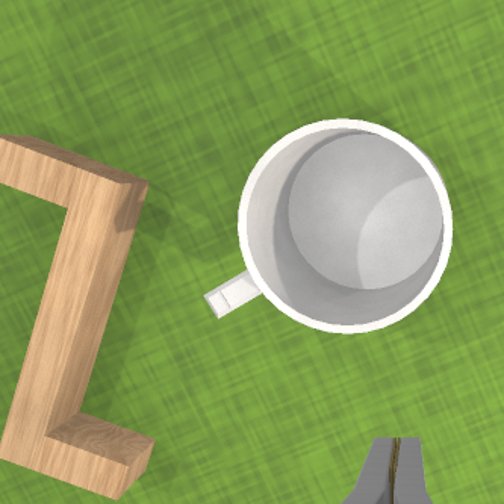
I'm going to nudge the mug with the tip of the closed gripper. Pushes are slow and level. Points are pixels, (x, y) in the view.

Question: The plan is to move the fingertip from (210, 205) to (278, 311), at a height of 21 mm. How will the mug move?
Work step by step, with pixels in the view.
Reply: In the view, it goes mostly down.
The center of mass is at (348, 224). Projected to the push's height, it's at (351, 221).
The push's line passes left of the center of mass.
Pushing down, left of the center of mass, turns it counterclockwise.
Answer: It slides, and turns counterclockwise by about 30° (seen from above).
